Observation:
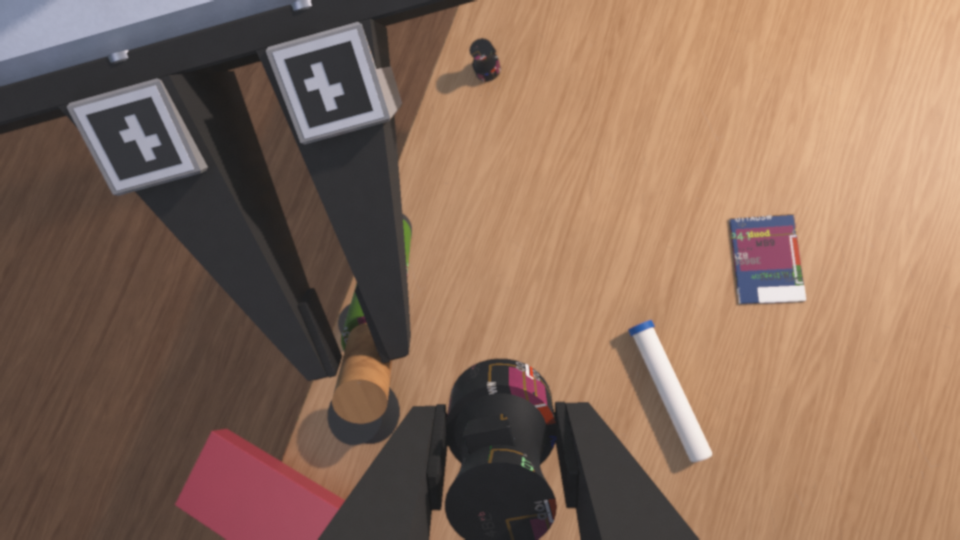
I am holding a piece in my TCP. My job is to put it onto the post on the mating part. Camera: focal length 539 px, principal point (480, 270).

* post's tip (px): (359, 401)
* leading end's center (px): (500, 402)
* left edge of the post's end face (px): (332, 402)
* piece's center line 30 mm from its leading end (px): (500, 501)
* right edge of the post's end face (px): (387, 401)
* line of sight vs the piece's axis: 34°
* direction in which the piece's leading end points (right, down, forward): [0.04, -0.35, 0.94]
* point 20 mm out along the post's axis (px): (347, 466)
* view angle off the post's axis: 39°
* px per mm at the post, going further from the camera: 3.5
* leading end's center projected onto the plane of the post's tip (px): (499, 393)
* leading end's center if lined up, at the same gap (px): (358, 411)
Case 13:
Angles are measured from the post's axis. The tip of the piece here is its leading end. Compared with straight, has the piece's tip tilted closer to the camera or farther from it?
Farther from the camera.
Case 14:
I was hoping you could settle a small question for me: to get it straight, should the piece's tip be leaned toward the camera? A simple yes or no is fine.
Yes
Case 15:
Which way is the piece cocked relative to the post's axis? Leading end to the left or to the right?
right
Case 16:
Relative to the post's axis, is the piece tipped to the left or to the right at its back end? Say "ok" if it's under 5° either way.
left
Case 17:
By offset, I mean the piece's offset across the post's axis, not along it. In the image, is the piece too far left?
No
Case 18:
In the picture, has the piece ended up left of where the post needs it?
No
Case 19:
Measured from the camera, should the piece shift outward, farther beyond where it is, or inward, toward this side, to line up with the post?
Outward
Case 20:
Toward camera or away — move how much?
2 mm away from the camera.
